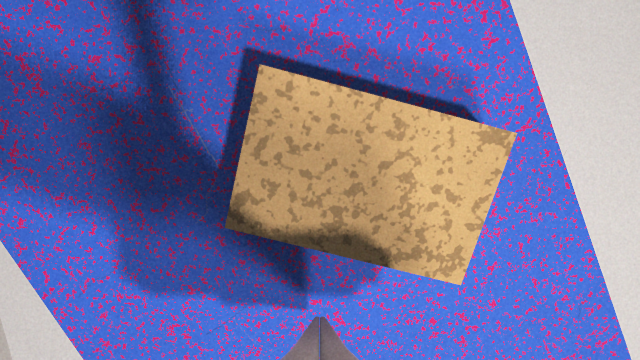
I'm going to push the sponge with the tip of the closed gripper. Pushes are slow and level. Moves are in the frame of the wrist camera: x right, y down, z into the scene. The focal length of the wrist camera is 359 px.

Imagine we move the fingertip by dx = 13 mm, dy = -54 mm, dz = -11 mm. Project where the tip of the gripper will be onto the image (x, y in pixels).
[352, 209]

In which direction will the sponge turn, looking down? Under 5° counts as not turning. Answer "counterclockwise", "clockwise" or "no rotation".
no rotation

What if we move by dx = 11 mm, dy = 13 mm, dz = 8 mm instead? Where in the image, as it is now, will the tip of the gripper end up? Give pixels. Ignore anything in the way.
[343, 354]
